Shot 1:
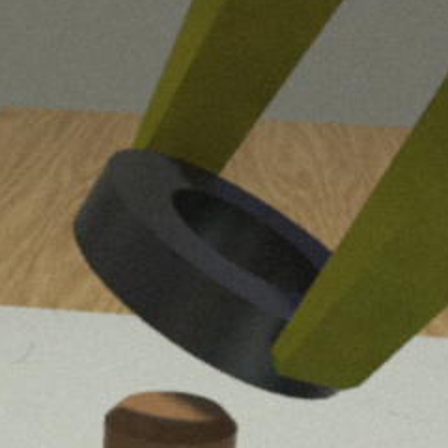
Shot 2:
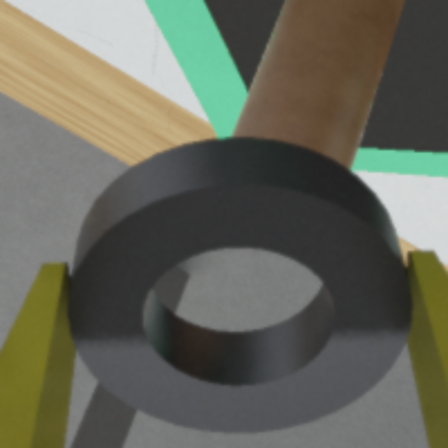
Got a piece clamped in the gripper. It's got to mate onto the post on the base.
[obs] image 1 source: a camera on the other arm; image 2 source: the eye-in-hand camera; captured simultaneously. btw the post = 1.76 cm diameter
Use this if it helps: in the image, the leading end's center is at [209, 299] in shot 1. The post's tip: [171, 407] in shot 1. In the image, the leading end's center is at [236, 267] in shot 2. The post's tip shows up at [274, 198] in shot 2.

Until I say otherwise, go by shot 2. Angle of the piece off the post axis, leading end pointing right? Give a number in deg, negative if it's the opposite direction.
-15

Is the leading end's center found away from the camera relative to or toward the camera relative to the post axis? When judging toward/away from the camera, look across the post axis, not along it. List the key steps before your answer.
Shot 2: leading end at [236, 267], post at [274, 198]
Shot 1: leading end at [209, 299], post at [171, 407]
Let g be the gap along the axis, d the offset away from shot 2's camera, and s the offset to the right in shot 2
s ≈ -1.7 mm
In shot 2 it looks 9.9 mm out along the axis: 0.87 g + 0.5 d = 9.9
In shot 1 it looks 3.8 mm across the axis (right is positive): -0.95 d + 0.32 s = 3.8
Solving: g = 14.0 mm, d = -4.6 mm
=> toward

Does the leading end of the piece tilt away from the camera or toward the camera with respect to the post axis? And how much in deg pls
away, 24 deg
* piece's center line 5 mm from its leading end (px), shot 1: [229, 268]
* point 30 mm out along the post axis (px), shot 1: [188, 180]
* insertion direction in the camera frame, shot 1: [-0.03, 0.94, 0.33]
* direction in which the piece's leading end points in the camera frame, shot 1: [-0.47, 0.76, 0.45]
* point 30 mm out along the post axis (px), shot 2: [203, 398]
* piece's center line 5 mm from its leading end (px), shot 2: [237, 294]
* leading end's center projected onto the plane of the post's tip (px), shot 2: [268, 177]
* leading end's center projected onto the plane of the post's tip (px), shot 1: [201, 401]
